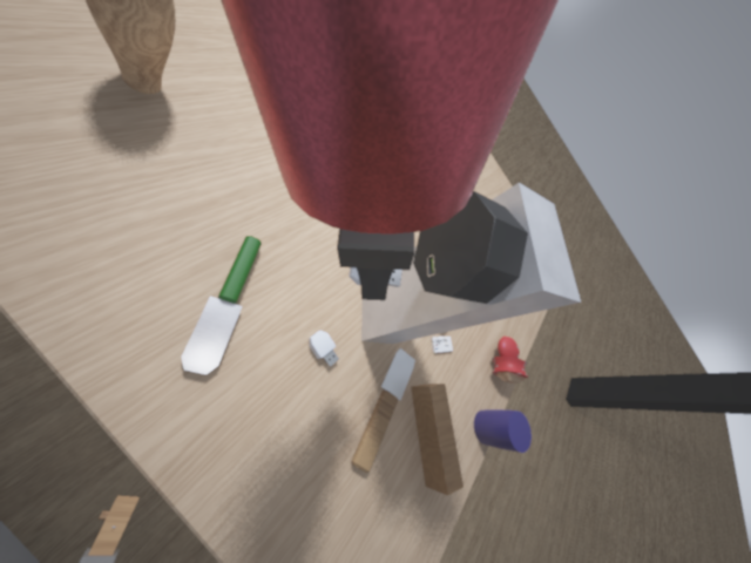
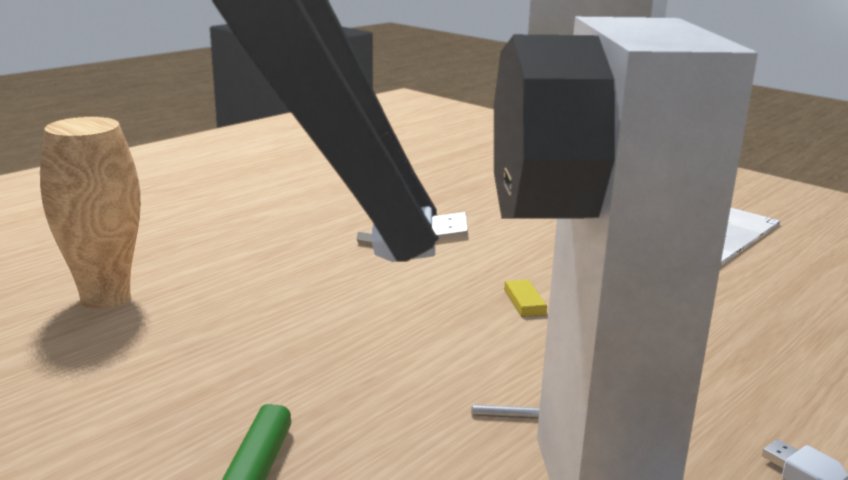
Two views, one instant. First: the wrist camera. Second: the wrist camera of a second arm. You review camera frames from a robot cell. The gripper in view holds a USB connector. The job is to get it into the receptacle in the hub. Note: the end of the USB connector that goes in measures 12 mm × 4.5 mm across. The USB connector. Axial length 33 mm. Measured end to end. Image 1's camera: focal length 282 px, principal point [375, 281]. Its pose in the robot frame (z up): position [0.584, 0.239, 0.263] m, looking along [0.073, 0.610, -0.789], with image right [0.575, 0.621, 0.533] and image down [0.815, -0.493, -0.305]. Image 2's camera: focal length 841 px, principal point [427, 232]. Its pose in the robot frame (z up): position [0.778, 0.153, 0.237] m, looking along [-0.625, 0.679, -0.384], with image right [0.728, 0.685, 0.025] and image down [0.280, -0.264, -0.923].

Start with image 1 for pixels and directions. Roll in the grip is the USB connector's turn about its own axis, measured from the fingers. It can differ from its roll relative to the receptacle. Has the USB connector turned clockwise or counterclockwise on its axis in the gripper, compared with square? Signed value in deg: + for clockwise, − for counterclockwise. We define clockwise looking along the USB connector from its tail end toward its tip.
14
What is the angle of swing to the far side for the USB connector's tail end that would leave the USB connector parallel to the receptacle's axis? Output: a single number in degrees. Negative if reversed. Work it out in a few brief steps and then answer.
Tip at [399, 278]
10 mm back along its center line: [385, 274]
If it were straight, that would be at [387, 275]
The difference has a component of 1.6 px to the far side
At about 0.83 px/mm, that's 1.6 / 0.83 = 1.9 mm
Its tail end leans asin(1.9 / 10) = 11° that way, so its tip points to the near side
So: -11
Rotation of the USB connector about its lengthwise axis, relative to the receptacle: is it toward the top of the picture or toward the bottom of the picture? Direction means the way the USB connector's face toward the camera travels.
down
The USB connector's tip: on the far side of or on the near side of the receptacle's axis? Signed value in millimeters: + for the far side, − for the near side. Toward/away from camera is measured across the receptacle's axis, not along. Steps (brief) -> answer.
Image 1: tip at [399, 278], receptacle at [430, 265]
Image 2: tip at [467, 226], receptacle at [507, 181]
Let g be the gap along the axis, d the offset away from image 1's camera, and s the offset downward in image 1
s ≈ 12.9 mm
In image 1 it looks 16.5 mm out along the axis: 0.77 g + 0.64 d - 0.03 s = 16.5
In image 2 it looks 13.9 mm out along the axis: 0.99 g + 0.13 d - 0.11 s = 13.9
Solving: g = 14.3 mm, d = 9.2 mm
So: 9.2
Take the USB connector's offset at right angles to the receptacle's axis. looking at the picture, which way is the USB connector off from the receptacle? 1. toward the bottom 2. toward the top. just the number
1
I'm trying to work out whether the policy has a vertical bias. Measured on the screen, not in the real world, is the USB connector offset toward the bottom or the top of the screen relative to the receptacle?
Bottom
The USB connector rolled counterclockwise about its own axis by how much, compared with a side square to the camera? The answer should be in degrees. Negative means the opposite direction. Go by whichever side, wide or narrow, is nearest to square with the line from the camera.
17
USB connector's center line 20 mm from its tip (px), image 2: [410, 234]
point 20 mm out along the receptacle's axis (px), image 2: [450, 181]
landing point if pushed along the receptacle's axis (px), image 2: [508, 226]
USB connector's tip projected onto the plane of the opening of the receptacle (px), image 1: [417, 282]
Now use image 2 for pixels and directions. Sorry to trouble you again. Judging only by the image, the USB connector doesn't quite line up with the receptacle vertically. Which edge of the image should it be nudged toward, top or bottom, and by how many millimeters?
Top, 15.6 mm
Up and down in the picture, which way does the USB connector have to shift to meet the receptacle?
Up
